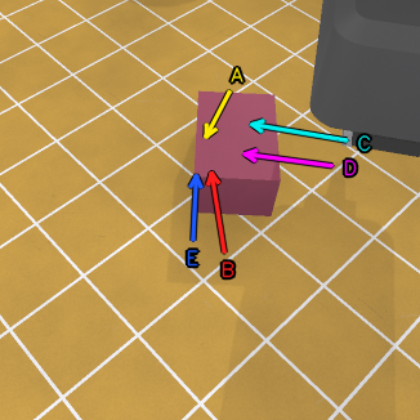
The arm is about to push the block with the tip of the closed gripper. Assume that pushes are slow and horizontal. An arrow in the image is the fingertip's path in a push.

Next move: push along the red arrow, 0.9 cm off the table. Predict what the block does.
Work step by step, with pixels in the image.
The push goes from (224, 251) to (211, 173).
In the image, it goes mostly up.
The center of mass is at (234, 152). Projected to the push's height, it's at (233, 158).
The push's line passes left of the center of mass.
Pushing up, left of the center of mass, turns it clockwise.
Answer: It slides, and turns clockwise by about 20° (seen from above).
